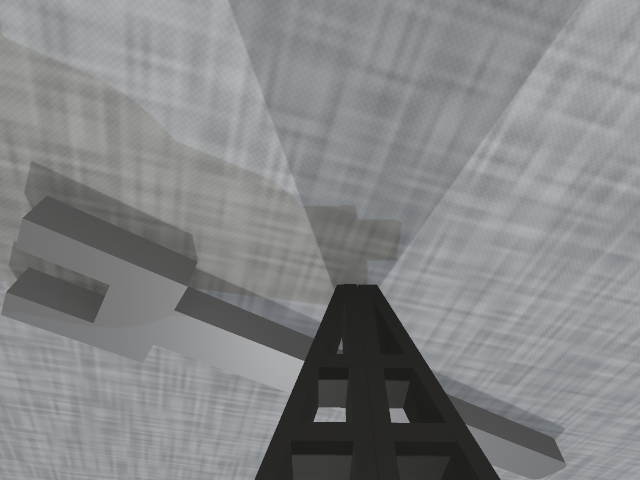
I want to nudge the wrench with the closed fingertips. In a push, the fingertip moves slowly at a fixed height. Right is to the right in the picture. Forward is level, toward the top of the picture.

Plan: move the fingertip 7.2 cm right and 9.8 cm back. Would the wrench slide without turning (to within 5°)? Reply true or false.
false

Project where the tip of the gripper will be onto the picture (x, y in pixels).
[516, 470]
